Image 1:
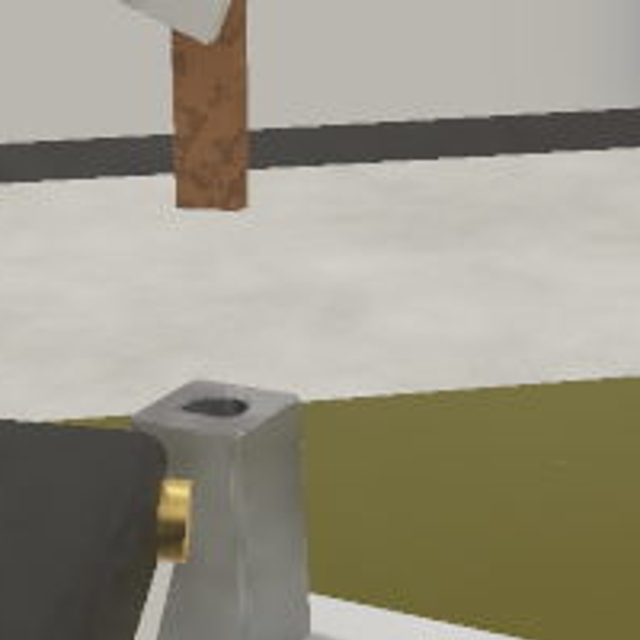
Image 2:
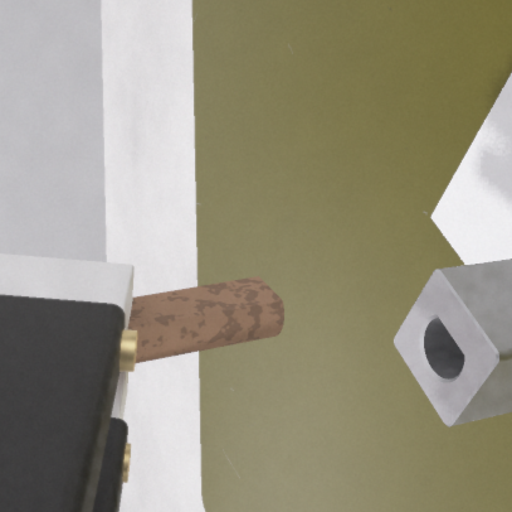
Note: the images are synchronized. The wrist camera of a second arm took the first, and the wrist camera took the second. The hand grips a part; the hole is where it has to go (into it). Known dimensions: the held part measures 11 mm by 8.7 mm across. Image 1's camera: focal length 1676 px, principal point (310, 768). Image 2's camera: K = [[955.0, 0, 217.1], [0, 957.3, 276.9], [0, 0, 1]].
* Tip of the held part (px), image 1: (212, 205)
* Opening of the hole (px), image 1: (214, 406)
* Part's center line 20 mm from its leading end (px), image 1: (209, 64)
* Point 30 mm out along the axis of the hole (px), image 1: (200, 227)
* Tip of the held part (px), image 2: (269, 304)
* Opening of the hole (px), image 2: (441, 348)
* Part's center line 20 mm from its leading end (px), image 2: (158, 324)
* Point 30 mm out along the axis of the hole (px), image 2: (306, 374)
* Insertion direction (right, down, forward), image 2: [0.89, -0.11, 0.44]
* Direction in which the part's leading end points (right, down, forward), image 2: [0.91, -0.15, 0.38]
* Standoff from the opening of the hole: 36 mm
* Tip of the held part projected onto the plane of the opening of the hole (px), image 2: (437, 279)
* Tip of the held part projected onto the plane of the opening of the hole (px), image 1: (228, 432)
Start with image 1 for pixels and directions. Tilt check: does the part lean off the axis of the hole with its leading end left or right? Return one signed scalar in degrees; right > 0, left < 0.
-3
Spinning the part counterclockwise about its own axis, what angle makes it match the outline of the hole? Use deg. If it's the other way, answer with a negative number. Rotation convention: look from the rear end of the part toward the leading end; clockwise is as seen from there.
-21
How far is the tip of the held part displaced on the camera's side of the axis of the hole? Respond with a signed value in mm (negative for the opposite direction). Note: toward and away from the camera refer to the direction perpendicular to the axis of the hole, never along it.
13
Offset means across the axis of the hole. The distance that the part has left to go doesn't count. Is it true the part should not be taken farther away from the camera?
No
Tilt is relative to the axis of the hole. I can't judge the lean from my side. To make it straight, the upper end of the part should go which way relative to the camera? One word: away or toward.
toward
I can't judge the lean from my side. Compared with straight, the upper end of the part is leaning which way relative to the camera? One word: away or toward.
away
